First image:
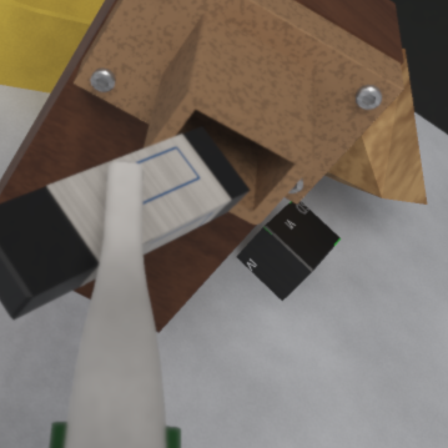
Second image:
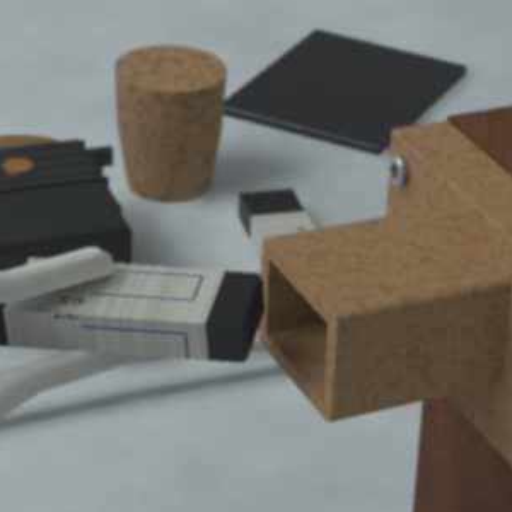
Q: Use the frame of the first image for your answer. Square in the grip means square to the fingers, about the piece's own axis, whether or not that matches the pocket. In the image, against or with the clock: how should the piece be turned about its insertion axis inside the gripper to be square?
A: against the clock

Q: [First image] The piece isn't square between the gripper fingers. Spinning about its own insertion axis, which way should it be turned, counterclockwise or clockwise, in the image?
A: counterclockwise

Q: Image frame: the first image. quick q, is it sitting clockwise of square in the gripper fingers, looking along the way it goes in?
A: yes

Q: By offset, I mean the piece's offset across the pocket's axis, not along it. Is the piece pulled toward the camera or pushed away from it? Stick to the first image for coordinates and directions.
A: pulled

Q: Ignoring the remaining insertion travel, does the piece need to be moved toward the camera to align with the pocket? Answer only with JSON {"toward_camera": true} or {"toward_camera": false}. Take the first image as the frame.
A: {"toward_camera": false}

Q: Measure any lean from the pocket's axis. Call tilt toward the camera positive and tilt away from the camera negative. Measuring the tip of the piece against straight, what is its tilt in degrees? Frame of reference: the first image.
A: -13°

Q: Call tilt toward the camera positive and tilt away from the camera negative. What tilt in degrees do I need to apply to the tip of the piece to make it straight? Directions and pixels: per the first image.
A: +13°

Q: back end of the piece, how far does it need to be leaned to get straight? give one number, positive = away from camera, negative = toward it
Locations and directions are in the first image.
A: +13°

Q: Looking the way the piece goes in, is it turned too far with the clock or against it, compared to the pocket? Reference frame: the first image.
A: With it

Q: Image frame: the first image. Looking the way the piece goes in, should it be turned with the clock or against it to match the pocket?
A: Against it

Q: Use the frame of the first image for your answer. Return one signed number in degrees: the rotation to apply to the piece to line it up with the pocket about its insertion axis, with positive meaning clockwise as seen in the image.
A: -4

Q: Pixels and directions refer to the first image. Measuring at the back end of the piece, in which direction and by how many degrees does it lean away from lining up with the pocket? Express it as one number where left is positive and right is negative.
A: +34°

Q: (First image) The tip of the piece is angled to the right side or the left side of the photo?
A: It is angled to the right side.

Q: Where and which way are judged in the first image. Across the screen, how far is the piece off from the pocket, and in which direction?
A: 1.4 mm to the left

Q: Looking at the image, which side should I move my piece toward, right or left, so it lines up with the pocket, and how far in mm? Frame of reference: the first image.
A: Right, 1.4 mm
